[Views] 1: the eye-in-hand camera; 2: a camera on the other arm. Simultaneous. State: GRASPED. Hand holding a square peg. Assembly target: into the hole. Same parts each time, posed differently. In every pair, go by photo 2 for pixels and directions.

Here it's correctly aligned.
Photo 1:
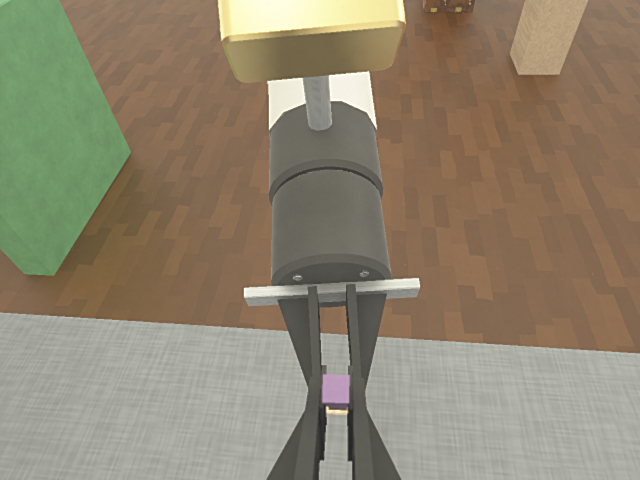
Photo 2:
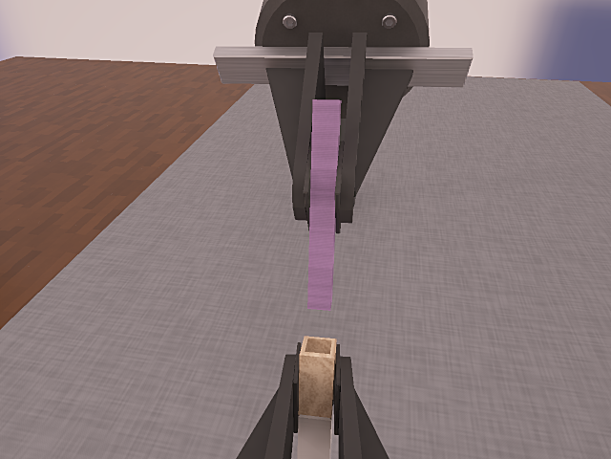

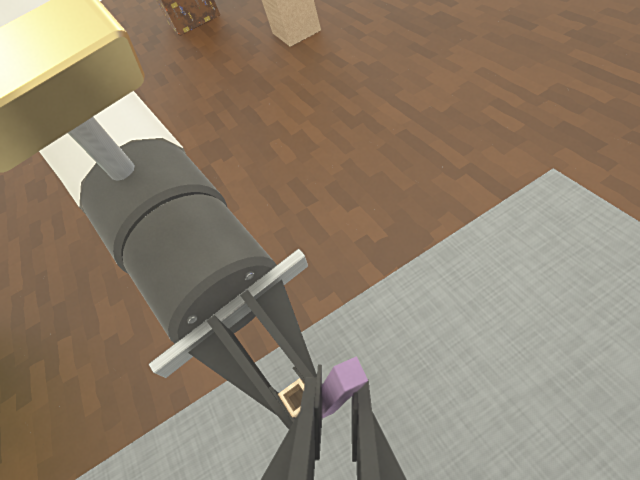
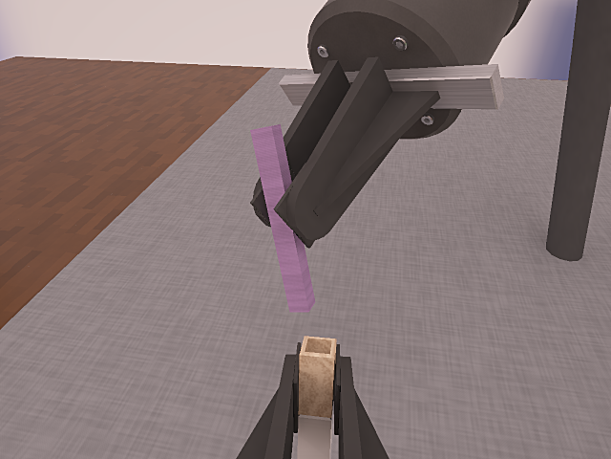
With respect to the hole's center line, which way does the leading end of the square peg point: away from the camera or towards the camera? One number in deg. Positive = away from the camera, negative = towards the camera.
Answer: -1
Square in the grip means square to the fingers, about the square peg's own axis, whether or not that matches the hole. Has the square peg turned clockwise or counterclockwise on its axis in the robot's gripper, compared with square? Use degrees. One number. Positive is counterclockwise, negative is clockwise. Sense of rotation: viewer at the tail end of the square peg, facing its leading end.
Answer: 27
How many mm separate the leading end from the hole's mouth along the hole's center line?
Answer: 8 mm

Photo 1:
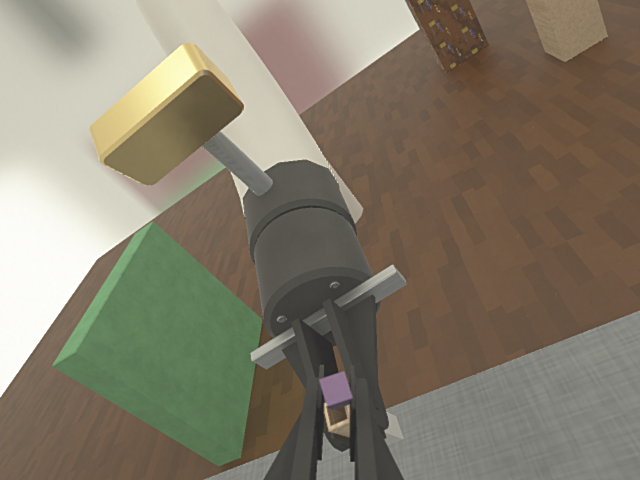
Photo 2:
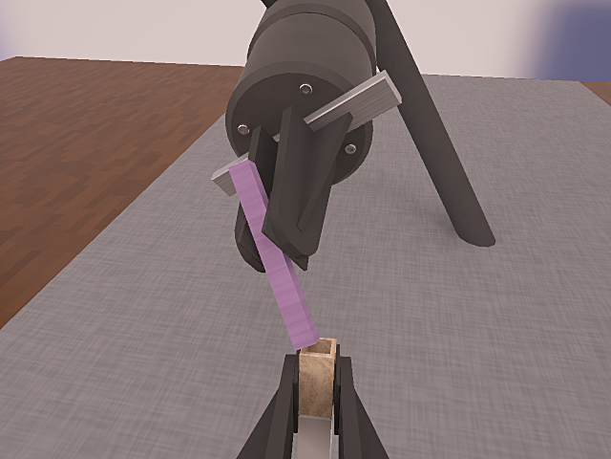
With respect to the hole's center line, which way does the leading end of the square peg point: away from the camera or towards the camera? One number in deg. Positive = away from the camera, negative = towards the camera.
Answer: -21
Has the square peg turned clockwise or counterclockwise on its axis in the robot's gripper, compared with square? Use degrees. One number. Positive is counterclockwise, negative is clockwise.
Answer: 19
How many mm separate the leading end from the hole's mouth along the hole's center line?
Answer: 3 mm

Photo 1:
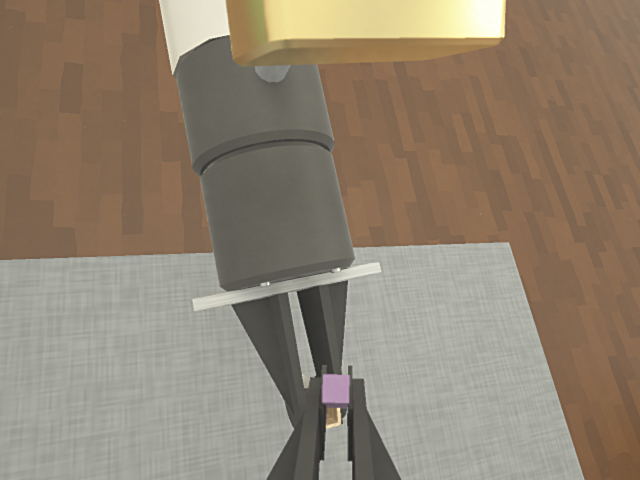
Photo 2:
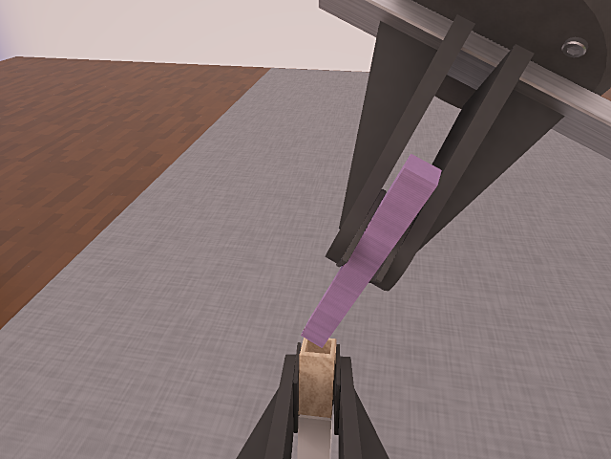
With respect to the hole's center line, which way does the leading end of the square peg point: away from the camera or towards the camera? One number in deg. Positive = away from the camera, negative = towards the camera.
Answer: 25
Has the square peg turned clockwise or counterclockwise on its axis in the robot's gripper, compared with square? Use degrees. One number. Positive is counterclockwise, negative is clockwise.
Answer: 0
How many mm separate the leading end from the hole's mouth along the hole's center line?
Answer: 11 mm

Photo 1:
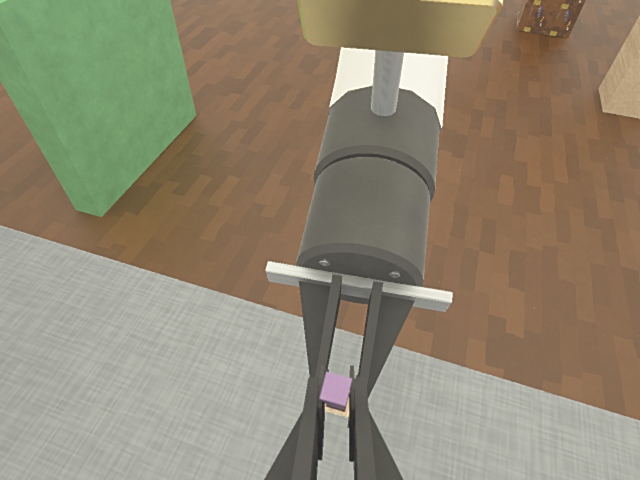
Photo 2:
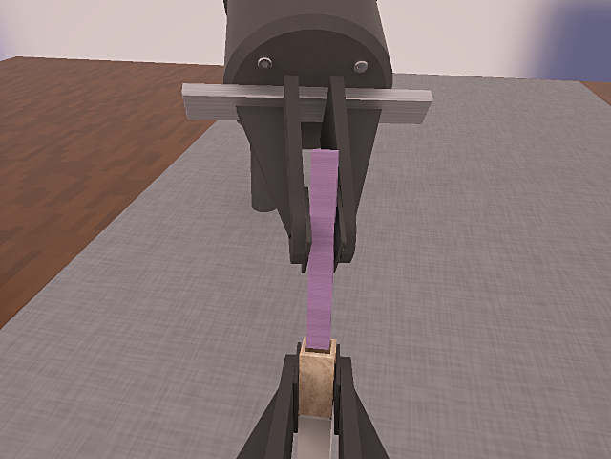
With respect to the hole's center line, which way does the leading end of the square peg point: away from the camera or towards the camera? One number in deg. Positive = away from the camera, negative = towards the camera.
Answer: 0
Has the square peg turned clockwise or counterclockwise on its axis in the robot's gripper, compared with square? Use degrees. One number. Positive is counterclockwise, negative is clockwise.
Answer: -13
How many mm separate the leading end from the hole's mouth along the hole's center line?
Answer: 1 mm

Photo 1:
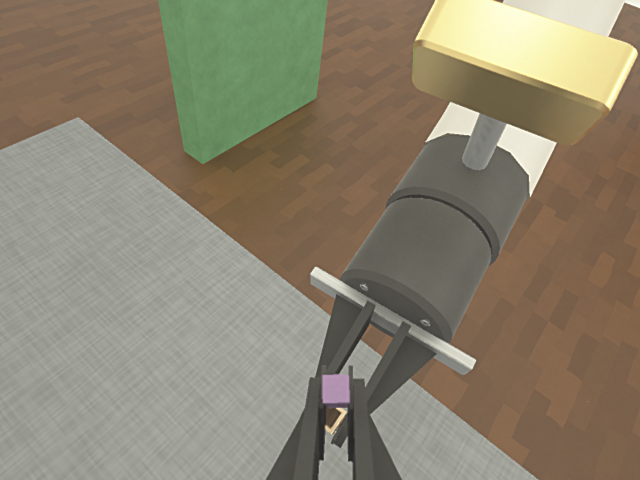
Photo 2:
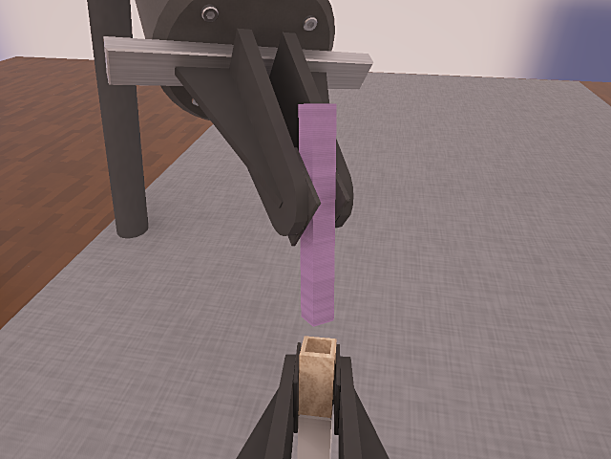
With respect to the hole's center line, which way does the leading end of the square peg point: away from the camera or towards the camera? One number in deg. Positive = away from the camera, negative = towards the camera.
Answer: 0
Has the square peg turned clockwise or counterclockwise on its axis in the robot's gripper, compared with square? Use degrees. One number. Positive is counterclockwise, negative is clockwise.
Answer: 3
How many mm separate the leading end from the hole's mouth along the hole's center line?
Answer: 14 mm
